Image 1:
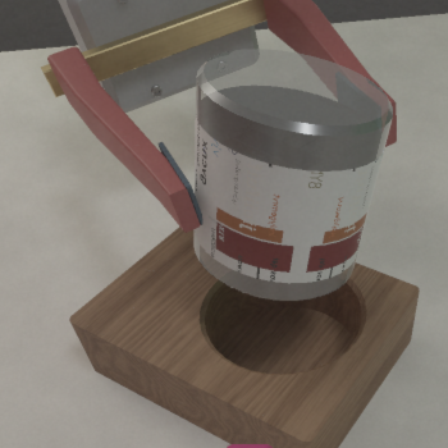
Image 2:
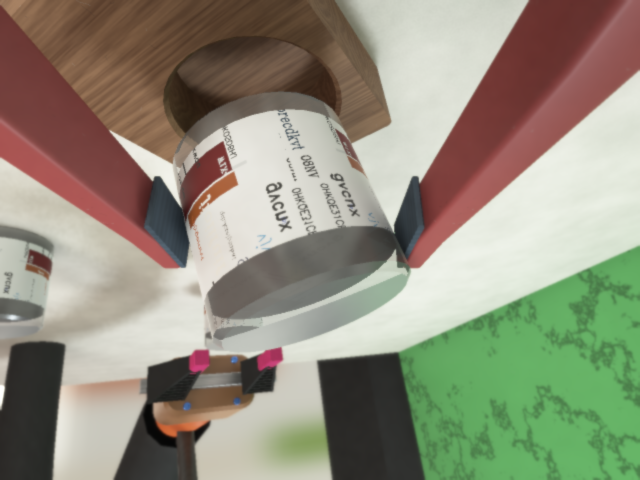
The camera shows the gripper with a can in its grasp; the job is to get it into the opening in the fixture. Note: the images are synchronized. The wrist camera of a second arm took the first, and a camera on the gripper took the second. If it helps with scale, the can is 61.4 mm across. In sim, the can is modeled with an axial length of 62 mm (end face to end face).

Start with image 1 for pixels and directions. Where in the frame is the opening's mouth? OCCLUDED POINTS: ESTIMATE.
(283, 310)
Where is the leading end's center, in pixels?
(275, 253)
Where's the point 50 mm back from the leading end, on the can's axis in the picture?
(293, 123)
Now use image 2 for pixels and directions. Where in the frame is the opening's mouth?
(256, 112)
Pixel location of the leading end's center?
(260, 155)
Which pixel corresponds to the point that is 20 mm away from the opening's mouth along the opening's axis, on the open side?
(259, 153)
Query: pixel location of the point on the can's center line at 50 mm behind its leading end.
(305, 280)
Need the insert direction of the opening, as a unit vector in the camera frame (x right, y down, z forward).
[-0.13, -0.90, 0.41]
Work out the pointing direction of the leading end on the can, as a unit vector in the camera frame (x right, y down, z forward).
[-0.33, -0.86, 0.40]
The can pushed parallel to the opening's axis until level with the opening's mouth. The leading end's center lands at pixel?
(256, 102)
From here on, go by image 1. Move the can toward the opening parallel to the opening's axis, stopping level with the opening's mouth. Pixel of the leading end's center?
(279, 301)
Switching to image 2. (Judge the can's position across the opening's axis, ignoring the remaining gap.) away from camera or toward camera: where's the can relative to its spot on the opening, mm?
toward camera, 5.6 mm
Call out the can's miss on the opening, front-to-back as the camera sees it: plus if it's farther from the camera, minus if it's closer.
-5.6 mm
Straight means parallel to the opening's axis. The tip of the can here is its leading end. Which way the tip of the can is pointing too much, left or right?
It points too much to the left.
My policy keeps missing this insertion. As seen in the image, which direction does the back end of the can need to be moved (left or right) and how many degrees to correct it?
Left, 12 degrees
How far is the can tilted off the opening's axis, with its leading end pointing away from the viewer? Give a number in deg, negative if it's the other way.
1
